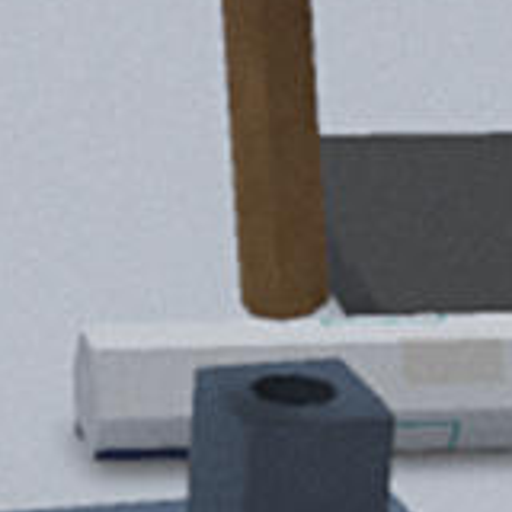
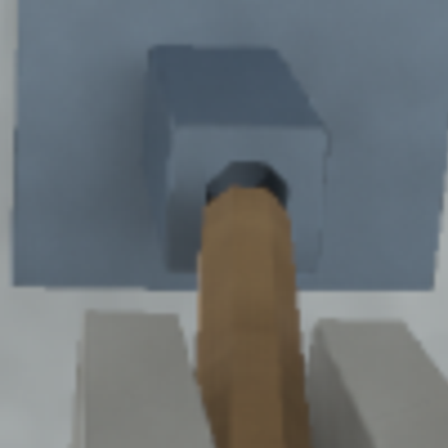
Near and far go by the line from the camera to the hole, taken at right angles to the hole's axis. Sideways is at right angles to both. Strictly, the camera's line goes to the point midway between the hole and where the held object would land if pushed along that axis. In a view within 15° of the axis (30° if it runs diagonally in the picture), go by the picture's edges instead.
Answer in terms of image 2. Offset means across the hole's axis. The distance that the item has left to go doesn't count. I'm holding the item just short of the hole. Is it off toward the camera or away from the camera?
It's off toward the camera.

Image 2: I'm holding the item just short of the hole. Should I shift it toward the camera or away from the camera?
I should shift it away from the camera.

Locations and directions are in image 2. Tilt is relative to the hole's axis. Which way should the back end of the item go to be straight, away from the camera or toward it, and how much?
Away from the camera, 3 degrees.

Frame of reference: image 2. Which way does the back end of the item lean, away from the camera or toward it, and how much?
Toward the camera, 3 degrees.

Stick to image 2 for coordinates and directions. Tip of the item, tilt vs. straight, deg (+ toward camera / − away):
-3°

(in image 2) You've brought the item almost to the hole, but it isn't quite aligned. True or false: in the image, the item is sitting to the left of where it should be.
True

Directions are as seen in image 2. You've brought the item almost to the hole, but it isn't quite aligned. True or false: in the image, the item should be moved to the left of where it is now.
False

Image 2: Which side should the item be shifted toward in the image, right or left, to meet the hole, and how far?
Right, 1.1 mm

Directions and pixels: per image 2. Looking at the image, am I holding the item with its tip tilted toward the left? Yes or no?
No

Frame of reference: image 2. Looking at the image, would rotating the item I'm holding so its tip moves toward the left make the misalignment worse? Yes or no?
No

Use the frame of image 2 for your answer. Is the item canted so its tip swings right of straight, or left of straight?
Right
